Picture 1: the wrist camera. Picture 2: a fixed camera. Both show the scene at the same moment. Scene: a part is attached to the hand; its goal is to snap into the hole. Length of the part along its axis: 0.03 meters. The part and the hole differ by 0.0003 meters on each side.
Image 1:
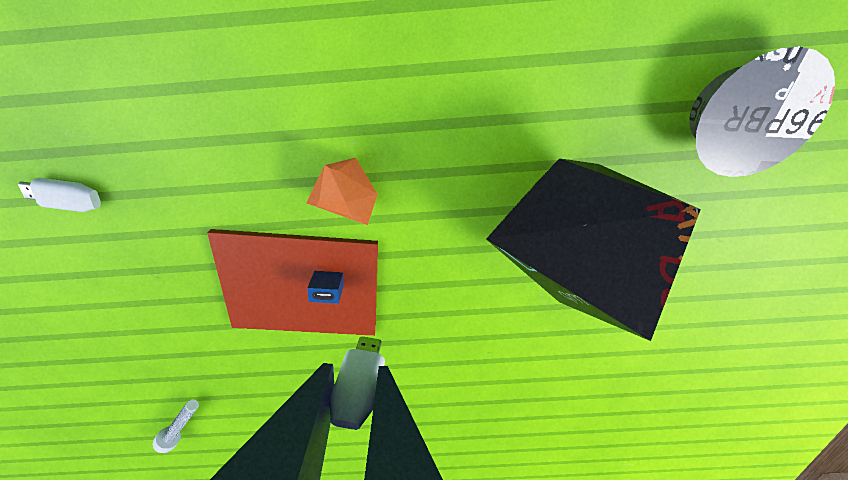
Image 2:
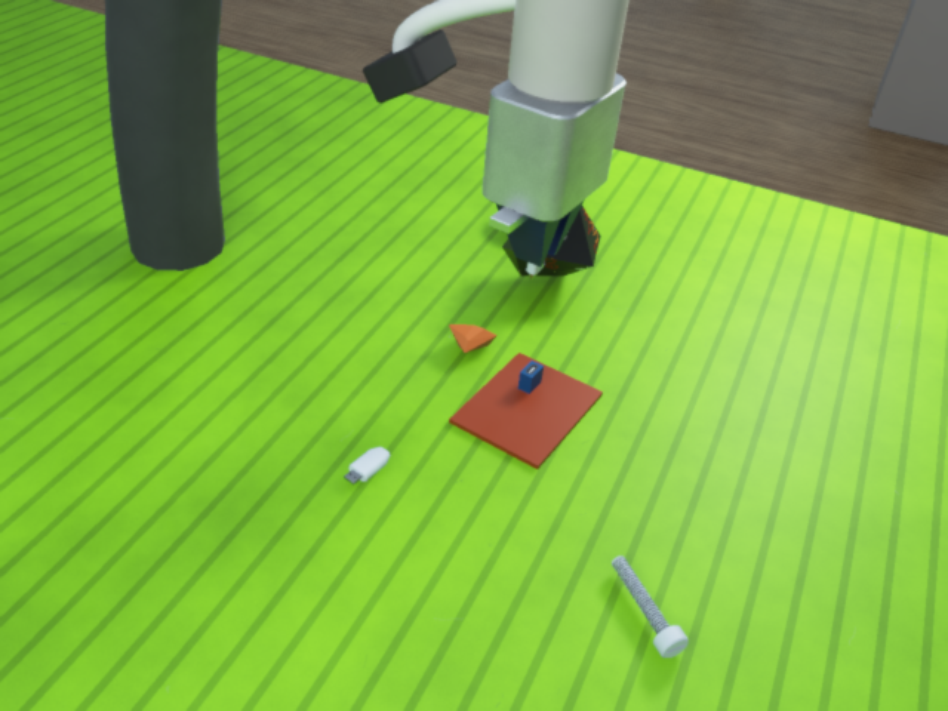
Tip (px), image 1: [370, 339]
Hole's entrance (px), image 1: [323, 295]
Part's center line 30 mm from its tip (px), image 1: [345, 424]
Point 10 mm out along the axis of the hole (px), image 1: [318, 309]
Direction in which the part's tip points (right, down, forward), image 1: [0.14, -0.62, 0.77]
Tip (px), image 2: [533, 275]
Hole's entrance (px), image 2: [532, 369]
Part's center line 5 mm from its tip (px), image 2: [534, 270]
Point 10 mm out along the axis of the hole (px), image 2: [533, 357]
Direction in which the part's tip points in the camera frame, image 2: [-0.09, 0.63, 0.77]
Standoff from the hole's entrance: 47 mm
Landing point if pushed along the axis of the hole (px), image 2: [525, 333]
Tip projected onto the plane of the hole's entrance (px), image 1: [382, 263]

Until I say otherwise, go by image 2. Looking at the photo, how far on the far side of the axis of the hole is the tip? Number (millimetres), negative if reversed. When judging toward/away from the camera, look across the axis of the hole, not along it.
35

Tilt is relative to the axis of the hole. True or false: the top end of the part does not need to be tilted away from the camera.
False

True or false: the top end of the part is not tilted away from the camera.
True

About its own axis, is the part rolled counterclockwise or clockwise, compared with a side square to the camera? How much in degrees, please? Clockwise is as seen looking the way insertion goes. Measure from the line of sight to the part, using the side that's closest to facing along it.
Unclear from this view: probably between 40 deg clockwise and 2 deg counterclockwise. A closer look or another angle would help.

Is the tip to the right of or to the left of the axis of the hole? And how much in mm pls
Left, 8 mm

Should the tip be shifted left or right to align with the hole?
Right
